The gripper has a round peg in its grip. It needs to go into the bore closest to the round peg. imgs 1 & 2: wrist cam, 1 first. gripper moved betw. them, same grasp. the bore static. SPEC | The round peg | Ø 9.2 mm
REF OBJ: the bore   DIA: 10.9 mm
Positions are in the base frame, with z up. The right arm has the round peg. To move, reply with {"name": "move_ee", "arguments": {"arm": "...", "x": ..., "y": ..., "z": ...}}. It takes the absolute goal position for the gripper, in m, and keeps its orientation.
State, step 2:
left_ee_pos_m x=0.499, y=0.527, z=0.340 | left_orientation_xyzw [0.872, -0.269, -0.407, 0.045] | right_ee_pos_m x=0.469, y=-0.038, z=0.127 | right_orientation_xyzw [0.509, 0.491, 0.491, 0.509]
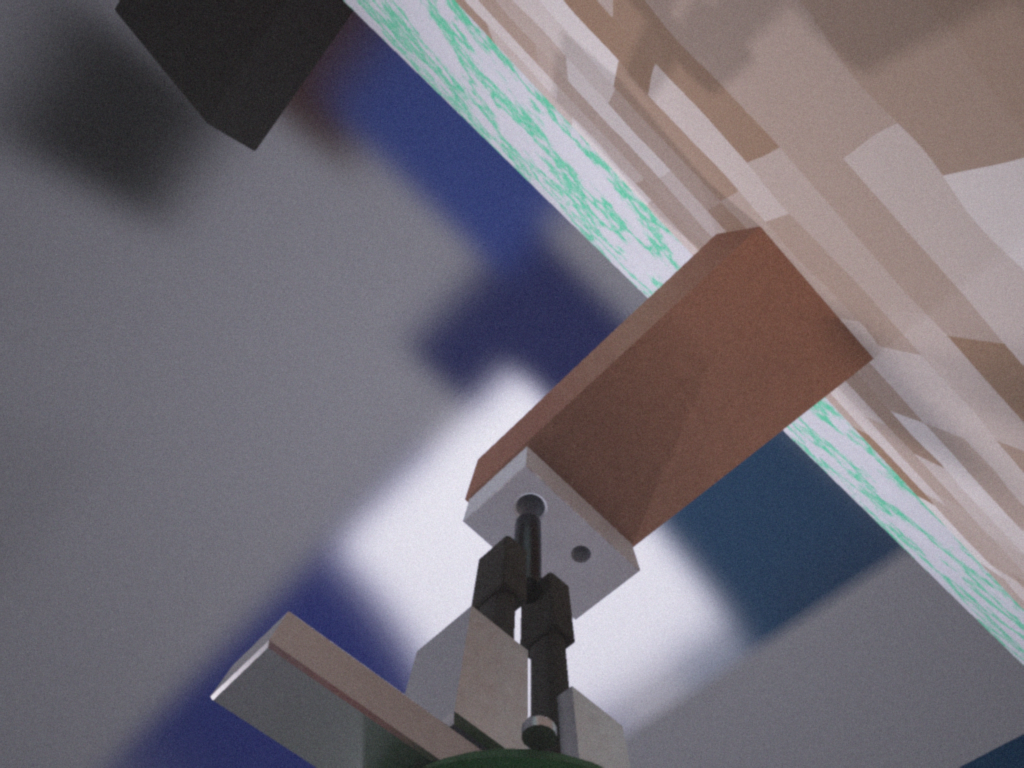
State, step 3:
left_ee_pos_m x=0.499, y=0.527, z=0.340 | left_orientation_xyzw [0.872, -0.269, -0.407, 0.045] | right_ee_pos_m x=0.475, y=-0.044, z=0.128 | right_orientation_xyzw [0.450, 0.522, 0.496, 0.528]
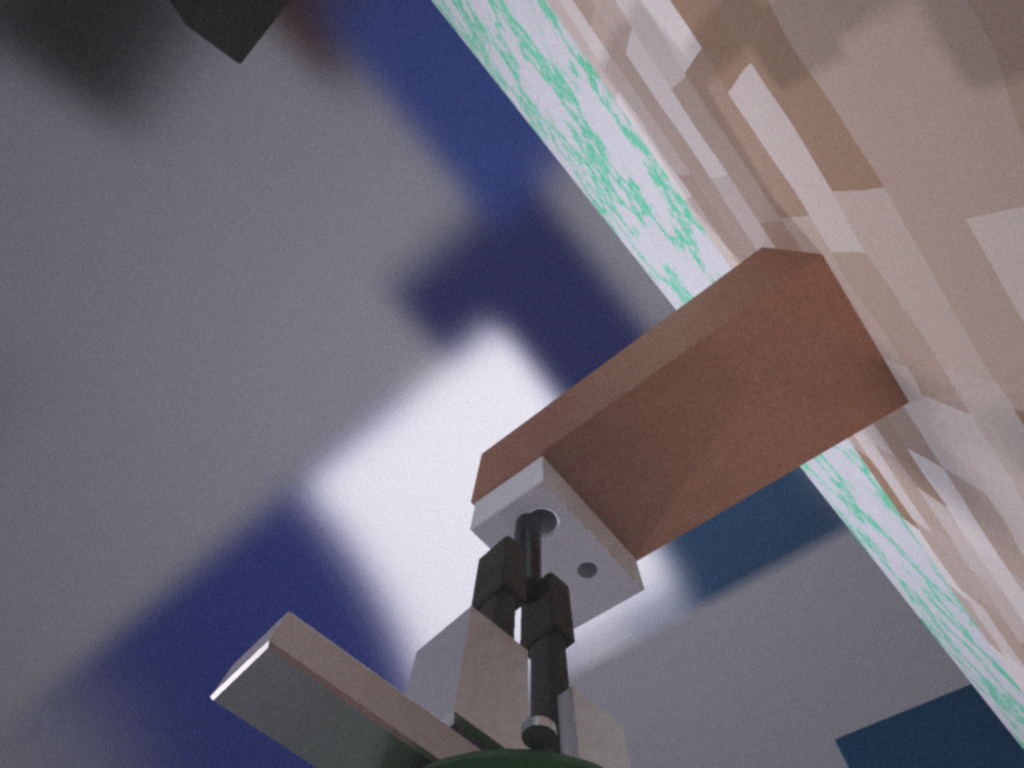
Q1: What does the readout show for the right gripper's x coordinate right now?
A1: 0.475 m
